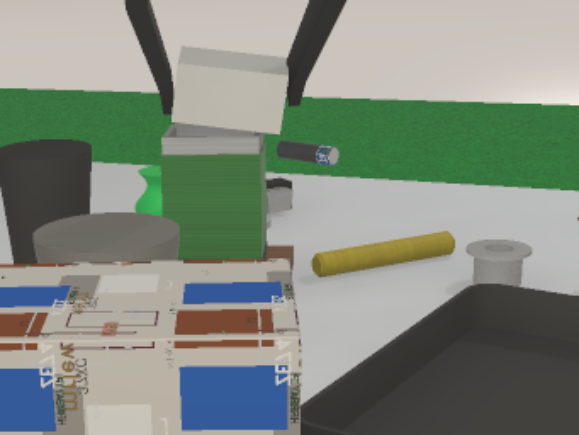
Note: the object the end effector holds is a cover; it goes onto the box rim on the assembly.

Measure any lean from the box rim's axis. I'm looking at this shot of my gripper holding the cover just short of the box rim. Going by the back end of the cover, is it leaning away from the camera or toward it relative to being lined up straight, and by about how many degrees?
Toward the camera, 5°
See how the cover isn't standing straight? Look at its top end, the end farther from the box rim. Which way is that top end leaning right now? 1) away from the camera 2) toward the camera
2
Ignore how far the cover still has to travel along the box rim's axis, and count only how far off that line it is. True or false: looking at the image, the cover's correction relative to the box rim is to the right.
False
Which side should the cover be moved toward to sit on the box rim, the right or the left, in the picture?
left
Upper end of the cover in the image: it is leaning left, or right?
right
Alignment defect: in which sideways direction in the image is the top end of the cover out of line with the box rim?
Right
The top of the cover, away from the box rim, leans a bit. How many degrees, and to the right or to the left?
8° to the right
